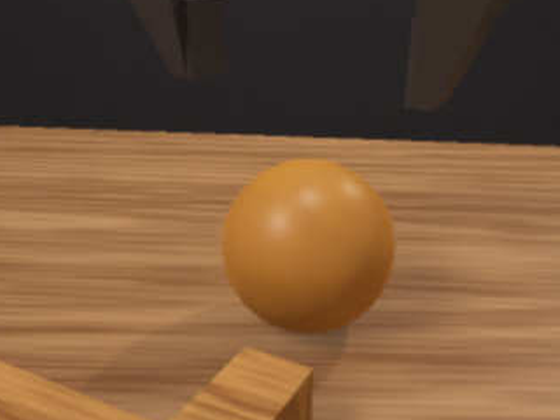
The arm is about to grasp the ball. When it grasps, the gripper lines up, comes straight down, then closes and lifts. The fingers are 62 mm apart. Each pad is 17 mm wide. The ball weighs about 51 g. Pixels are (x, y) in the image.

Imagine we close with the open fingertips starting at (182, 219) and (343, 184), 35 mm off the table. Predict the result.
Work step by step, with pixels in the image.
Way in: clear.
The fingers overlap it by 15 mm from their tips.
They meet a corner or a slope.
That's too steep for friction to hold.
Answer: It slips out as the fingers close.
